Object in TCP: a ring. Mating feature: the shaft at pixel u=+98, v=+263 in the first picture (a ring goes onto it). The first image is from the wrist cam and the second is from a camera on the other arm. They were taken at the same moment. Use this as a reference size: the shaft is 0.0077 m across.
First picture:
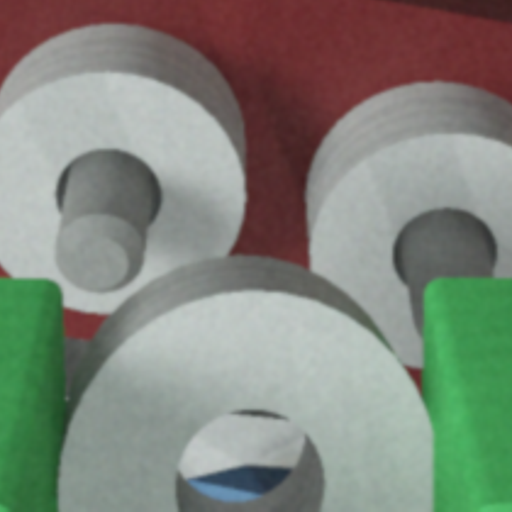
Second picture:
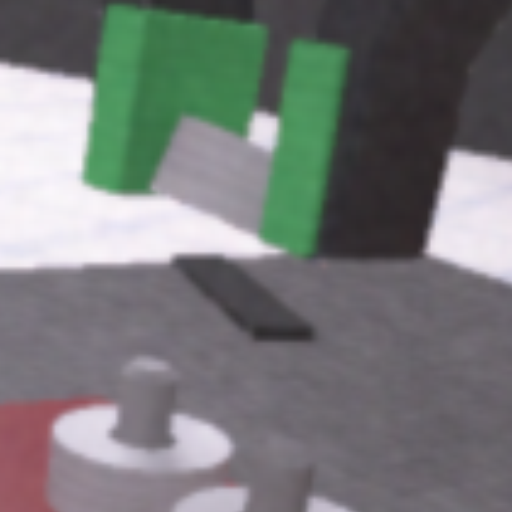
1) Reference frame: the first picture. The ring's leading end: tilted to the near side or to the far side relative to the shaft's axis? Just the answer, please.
Far side
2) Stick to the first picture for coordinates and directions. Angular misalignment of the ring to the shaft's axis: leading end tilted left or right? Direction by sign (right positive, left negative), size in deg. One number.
-3
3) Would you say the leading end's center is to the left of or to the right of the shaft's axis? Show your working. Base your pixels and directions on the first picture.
Leading end at (237, 431), shaft at (98, 263)
Gap along the axis ≈ 21.7 mm
Pushed straight on, it lands at (238, 255)
Its miss has a component of 138.9 px right
Scale that way ≈ 11.93 px/mm
Offset = 138.9 / 11.93 = 11.6 mm
=> Right
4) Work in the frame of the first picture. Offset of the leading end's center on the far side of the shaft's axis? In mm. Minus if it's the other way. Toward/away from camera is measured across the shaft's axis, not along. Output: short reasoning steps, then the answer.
The first picture: leading end at (237, 431), shaft at (98, 263)
The second picture: leading end at (237, 228), shaft at (151, 364)
Let g be the gap along the axis, d the offset away from the first picture's camera, and s the offset to the right in the first picture
s ≈ 11.7 mm
In the first picture it looks 9.9 mm out along the axis: 0.55 g + 0.83 d - 0.06 s = 9.9
In the second picture it looks 18.4 mm out along the axis: 0.96 g - 0.19 d - 0.23 s = 18.4
Solving: g = 21.7 mm, d = -1.6 mm
=> -1.6
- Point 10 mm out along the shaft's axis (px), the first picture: (87, 337)
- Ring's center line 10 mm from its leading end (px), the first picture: (250, 484)
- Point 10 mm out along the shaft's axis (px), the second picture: (160, 293)
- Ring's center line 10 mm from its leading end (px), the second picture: (269, 157)
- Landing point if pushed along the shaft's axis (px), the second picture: (215, 390)
